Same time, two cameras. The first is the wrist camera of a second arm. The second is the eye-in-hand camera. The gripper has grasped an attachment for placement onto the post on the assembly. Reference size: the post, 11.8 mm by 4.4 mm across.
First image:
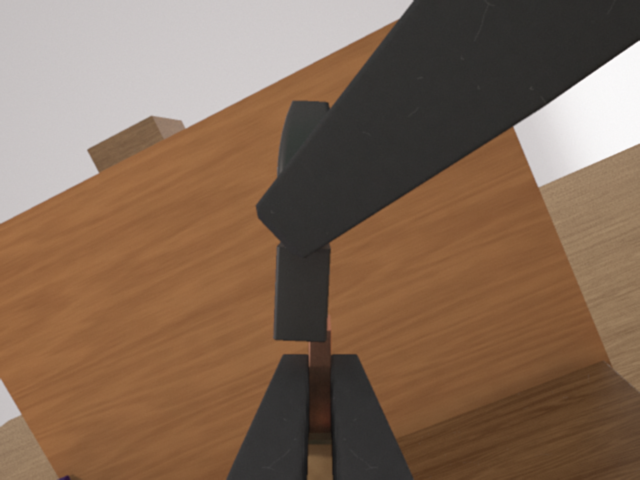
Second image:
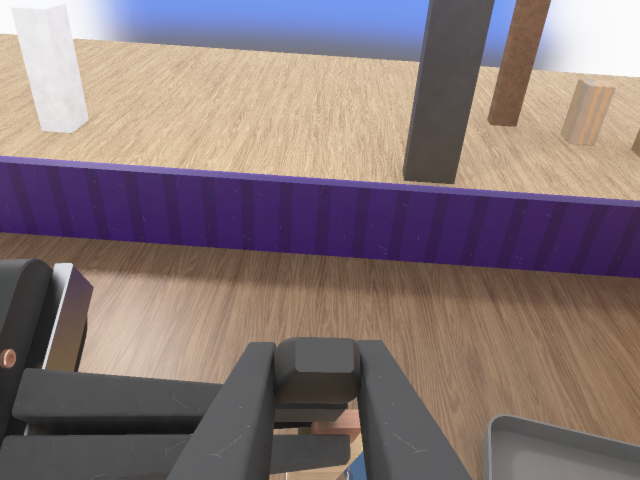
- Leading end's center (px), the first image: x=301, y=329
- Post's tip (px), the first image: x=319, y=321
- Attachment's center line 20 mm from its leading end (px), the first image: x=305, y=222
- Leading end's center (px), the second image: x=302, y=402
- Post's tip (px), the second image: x=340, y=418
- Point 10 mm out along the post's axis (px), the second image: x=346, y=408
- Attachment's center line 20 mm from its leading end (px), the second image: x=311, y=383
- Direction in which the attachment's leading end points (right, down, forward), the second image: [-0.12, 0.49, 0.86]
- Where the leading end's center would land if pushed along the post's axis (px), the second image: x=302, y=403
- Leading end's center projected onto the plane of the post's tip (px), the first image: x=301, y=336

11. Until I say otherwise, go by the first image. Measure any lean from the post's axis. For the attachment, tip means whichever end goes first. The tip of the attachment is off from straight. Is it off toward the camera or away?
toward

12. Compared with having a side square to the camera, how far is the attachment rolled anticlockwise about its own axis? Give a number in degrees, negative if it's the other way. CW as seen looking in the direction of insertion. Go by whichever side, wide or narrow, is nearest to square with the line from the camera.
-1

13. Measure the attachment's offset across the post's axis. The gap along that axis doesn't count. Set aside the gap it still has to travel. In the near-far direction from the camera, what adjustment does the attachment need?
Move it farther from the camera.

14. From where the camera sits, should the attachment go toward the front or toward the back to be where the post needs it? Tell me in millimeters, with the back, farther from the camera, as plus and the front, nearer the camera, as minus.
+10 mm

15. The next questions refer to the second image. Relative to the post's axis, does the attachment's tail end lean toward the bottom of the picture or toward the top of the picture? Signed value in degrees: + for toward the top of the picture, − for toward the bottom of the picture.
-3

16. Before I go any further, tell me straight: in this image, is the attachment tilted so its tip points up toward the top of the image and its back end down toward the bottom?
Yes

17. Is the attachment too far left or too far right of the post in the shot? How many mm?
Left, 10 mm
